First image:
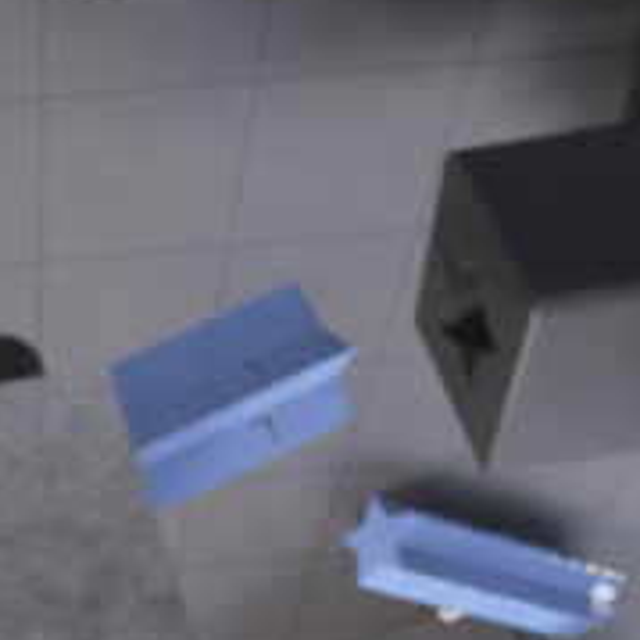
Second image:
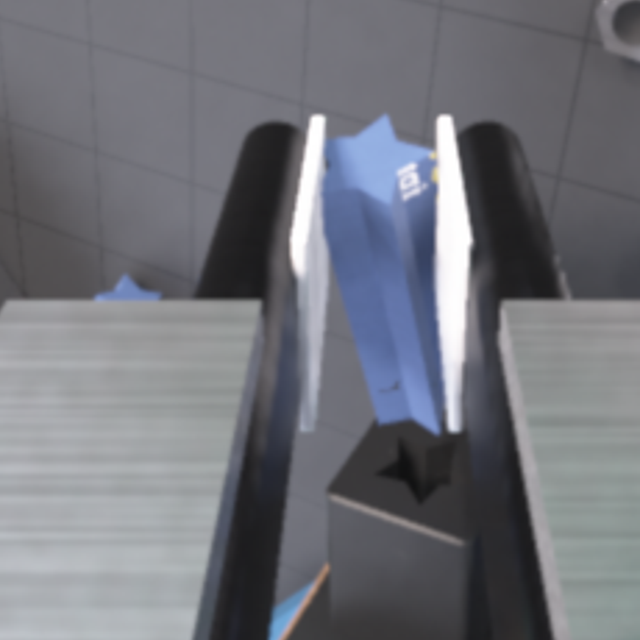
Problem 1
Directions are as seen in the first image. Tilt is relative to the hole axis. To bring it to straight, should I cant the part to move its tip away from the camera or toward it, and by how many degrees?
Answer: Tip toward the camera, 14°

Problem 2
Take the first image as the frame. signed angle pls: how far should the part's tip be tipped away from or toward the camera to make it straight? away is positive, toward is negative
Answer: -14°

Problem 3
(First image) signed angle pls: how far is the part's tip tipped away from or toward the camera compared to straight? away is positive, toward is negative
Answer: +14°

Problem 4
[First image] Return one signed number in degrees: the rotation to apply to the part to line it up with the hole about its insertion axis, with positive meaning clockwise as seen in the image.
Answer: 25

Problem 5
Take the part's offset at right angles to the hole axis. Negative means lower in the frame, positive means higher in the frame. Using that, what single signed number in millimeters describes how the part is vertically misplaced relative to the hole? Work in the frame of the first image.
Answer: -1.0 mm

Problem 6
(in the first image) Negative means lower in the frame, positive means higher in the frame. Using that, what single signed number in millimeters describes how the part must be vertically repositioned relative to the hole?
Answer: +1.0 mm

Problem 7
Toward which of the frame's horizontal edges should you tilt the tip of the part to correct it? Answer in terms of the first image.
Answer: Toward the bottom edge
